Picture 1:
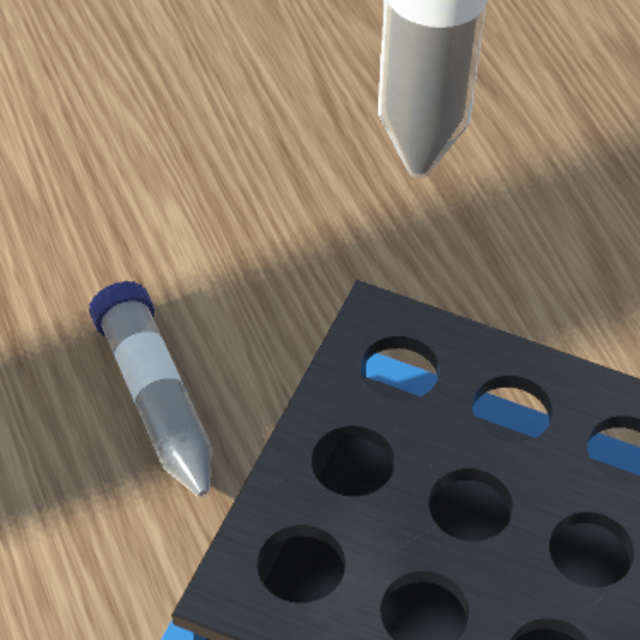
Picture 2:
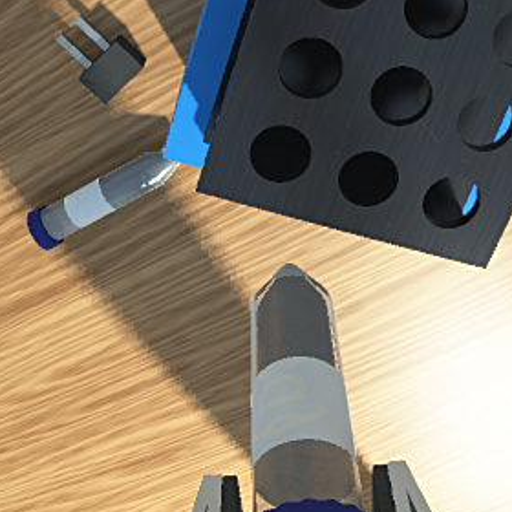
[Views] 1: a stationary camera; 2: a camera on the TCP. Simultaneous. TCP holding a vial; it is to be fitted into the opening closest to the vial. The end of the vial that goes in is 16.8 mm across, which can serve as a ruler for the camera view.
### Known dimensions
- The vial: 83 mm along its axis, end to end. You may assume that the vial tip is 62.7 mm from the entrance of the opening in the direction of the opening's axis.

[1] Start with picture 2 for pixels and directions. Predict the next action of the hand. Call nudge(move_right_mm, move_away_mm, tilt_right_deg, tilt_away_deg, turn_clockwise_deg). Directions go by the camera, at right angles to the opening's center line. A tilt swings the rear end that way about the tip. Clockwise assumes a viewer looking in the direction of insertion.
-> nudge(-0.2, -0.1, 0, 0, 0)
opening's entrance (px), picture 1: (399, 367)
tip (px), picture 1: (418, 170)
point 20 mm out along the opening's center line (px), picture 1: (405, 311)
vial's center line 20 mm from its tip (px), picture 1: (426, 90)
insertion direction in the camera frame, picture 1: [-0.09, 0.57, 0.82]
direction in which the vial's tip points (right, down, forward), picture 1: [-0.09, 0.57, 0.82]
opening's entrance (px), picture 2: (280, 154)
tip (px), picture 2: (289, 271)
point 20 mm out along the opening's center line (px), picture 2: (282, 185)
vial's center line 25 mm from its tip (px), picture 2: (294, 339)
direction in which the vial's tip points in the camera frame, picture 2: [-0.07, -0.42, 0.90]
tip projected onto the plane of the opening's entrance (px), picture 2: (281, 154)
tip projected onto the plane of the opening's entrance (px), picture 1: (399, 368)
